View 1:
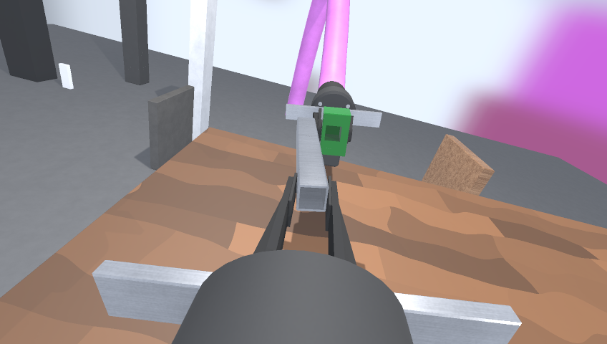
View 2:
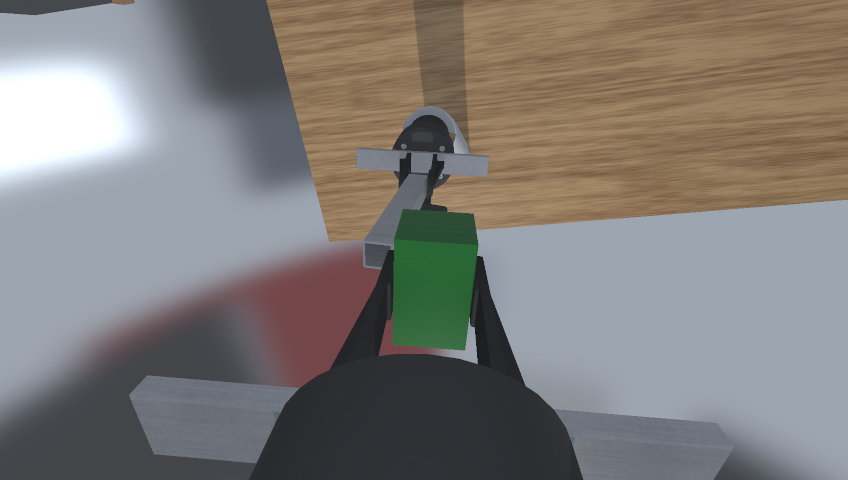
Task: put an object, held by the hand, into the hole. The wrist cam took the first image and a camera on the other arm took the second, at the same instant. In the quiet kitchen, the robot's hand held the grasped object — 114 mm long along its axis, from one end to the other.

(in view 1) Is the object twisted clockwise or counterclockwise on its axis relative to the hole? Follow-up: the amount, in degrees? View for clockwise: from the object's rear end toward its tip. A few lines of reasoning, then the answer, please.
Across its tip, its midline runs from (296, 125) to (314, 126)
Matched to the hole, that would run from (296, 125) to (314, 126)
So it's rolled about 0°
=> 0°

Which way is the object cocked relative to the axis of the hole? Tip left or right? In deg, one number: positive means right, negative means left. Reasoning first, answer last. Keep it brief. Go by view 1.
Tip at (305, 126)
50 mm back along its center line: (307, 148)
If it were straight, that would be at (300, 147)
The difference has a component of 7.1 px right
At about 1.43 px/mm, that's 7.1 / 1.43 = 5.0 mm
Its rear end leans asin(5.0 / 50) = 6° that way, so its tip points left
=> -6

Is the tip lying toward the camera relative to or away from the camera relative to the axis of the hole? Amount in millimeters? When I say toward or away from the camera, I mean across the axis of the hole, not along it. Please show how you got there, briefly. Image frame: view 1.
Tip at (305, 126), hole at (333, 133)
Gap along the axis ≈ 28.7 mm
Pushed straight in, it lands at (307, 117)
Its miss has a component of 15.0 px toward the camera
Scale that way ≈ 1.01 px/mm
Offset = 15.0 / 1.01 = 14.9 mm
=> toward, 14.9 mm

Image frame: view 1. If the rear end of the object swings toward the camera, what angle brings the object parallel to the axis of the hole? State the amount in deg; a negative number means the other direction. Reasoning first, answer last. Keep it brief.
Tip at (305, 126)
50 mm back along its center line: (307, 148)
If it were straight, that would be at (300, 147)
The difference has a component of 0.5 px away from the camera
At about 1.34 px/mm, that's 0.5 / 1.34 = 0.4 mm
Its rear end leans asin(0.4 / 50) = 0° that way
=> 0

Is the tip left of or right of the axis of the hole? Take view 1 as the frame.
left

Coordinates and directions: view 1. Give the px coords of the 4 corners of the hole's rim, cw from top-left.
(326, 125), (342, 126), (339, 141), (324, 140)

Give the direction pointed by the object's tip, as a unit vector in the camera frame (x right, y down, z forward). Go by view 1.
[-0.02, -0.46, 0.89]

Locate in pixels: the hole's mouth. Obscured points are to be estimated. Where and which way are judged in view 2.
(430, 264)

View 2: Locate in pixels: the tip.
(377, 255)

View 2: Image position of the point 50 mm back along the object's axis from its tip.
(399, 216)

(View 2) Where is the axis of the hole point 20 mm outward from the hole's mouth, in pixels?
(432, 241)

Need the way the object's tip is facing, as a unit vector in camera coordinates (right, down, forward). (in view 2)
[-0.16, 0.44, -0.88]

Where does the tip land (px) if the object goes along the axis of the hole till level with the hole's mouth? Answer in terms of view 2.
(366, 288)
